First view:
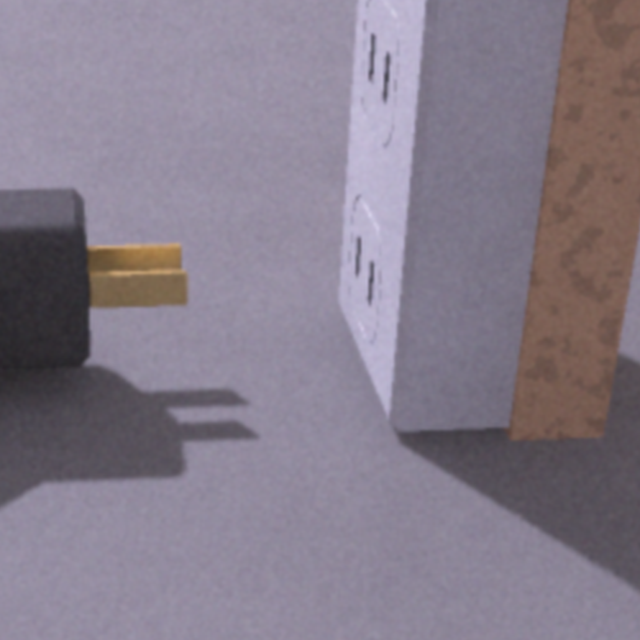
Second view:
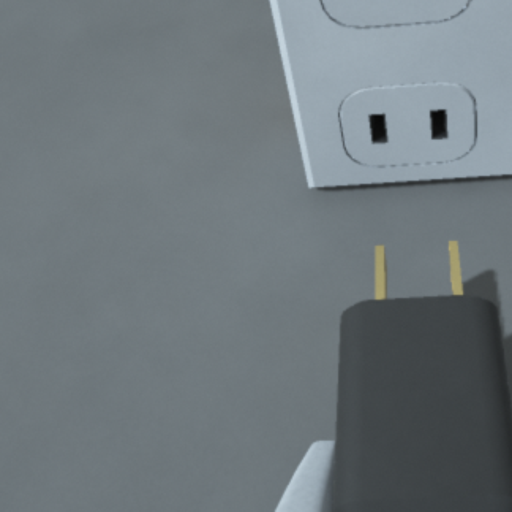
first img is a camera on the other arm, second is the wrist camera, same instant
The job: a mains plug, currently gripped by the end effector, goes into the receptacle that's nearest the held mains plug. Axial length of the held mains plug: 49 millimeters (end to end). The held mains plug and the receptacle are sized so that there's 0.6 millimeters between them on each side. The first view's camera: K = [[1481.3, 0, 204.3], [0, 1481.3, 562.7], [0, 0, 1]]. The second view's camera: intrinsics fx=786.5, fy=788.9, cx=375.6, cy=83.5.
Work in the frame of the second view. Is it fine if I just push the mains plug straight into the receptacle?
Yes. It's lined up and straight, so slide it straight in.
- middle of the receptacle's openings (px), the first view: (364, 269)
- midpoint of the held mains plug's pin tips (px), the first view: (184, 274)
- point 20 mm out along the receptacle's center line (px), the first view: (257, 273)
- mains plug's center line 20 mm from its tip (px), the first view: (75, 277)
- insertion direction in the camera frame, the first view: [1.00, -0.05, 0.09]
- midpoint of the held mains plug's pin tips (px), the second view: (417, 253)
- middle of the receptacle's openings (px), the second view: (408, 126)
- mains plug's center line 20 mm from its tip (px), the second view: (422, 355)
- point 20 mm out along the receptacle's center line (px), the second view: (412, 197)
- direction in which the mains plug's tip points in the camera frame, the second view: [0.00, -0.63, 0.78]
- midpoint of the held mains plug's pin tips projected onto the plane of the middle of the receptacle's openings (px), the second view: (410, 125)
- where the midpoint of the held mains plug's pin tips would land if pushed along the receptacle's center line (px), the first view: (364, 268)

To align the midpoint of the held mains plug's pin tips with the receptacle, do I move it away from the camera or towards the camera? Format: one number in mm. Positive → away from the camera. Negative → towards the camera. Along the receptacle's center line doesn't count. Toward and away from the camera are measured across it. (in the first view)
+0.5
